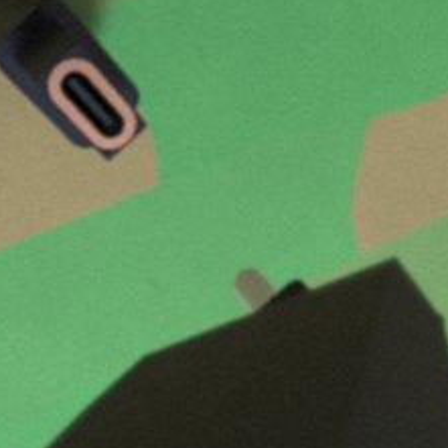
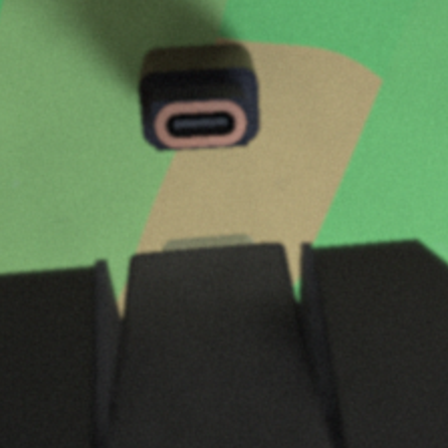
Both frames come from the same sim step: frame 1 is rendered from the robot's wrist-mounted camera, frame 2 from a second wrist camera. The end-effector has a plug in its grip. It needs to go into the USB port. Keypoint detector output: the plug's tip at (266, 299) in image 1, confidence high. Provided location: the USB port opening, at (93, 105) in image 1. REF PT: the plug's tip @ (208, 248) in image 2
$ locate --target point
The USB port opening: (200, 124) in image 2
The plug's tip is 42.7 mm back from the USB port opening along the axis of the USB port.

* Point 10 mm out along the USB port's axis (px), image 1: (124, 143)
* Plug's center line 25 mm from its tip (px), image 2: (216, 401)
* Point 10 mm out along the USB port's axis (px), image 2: (202, 147)
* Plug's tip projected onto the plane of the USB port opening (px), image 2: (200, 119)
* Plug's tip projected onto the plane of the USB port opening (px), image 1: (97, 101)
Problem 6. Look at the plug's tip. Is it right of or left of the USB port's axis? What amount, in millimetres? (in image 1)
Right, 1 mm
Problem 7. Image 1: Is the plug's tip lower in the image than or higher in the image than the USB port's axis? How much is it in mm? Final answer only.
0 mm
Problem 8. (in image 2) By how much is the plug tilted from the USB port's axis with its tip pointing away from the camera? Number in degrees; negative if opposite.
-1
